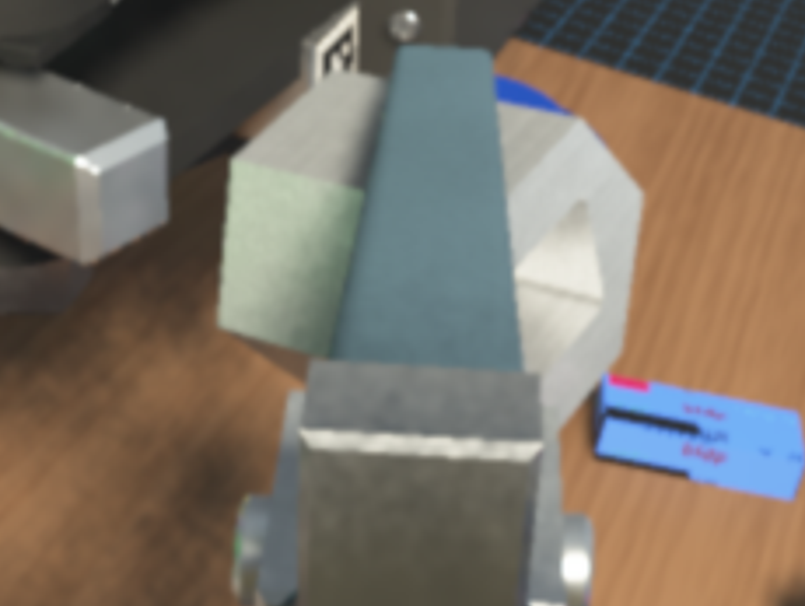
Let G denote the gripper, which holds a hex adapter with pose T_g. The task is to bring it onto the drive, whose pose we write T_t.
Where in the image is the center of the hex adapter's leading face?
(315, 228)

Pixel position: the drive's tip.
(134, 197)

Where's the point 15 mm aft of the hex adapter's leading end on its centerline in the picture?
(439, 260)

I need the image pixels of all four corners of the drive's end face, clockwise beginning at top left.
(94, 170), (168, 133), (171, 222), (99, 261)

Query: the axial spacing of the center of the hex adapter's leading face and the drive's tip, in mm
20.5

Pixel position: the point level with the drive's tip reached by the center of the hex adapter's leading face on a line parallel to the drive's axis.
(161, 163)

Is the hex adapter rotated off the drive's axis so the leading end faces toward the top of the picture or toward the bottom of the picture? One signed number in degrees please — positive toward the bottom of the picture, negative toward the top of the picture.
7

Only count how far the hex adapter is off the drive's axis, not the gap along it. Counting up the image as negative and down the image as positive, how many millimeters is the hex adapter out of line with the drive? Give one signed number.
-4.4 mm

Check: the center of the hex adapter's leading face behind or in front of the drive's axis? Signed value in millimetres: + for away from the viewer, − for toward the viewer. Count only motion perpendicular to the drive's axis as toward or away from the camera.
1.9

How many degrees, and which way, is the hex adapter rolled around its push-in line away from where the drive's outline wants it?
13° counterclockwise.

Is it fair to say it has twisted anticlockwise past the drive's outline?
Yes

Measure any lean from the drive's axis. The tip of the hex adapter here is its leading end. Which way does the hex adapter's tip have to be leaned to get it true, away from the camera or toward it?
Toward
